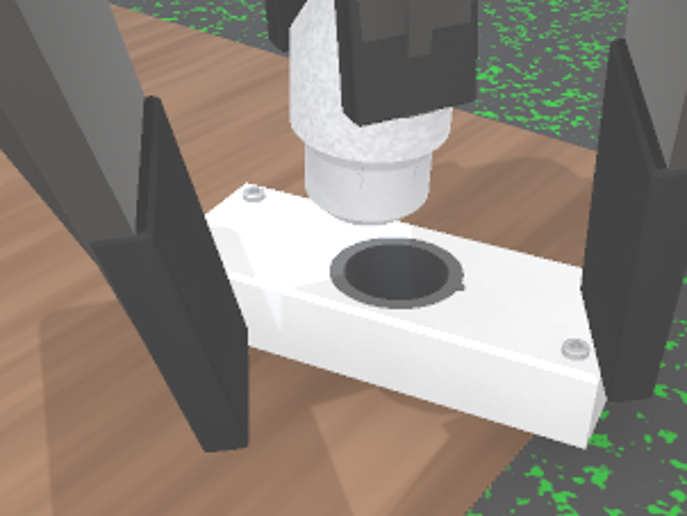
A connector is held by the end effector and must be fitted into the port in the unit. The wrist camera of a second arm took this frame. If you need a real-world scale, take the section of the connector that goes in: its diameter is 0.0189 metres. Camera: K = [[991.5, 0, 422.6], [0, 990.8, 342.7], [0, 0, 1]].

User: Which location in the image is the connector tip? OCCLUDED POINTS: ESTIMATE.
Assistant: (366, 202)
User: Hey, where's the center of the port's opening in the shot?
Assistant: (396, 271)
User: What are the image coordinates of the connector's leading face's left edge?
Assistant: (323, 199)
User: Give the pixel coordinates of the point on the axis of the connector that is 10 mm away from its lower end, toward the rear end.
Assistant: (369, 145)
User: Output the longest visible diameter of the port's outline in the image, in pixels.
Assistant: 105
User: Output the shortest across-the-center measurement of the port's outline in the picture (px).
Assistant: 56
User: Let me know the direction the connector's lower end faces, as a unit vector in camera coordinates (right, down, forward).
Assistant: [-0.08, 0.75, 0.65]
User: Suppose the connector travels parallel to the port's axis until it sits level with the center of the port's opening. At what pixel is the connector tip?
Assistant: (364, 328)
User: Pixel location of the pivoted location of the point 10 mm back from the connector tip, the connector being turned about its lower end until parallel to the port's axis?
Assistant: (367, 142)
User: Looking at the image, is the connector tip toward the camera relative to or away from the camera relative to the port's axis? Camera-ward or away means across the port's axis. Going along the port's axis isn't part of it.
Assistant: toward
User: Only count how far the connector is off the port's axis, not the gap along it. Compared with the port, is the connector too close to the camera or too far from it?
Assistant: Too close
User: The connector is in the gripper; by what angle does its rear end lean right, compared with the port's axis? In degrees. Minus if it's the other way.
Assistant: 2
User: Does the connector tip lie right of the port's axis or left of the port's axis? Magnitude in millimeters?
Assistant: 5.5 mm left
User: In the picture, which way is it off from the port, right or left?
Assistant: left
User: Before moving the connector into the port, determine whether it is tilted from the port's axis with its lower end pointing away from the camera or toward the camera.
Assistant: away
